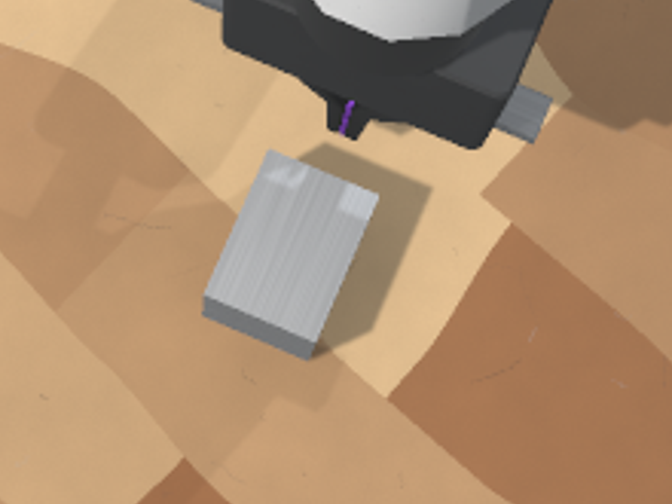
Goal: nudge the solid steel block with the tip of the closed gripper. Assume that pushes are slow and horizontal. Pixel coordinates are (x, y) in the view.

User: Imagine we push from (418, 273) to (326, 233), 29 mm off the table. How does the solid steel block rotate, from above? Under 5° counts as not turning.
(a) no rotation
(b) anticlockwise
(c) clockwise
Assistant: b
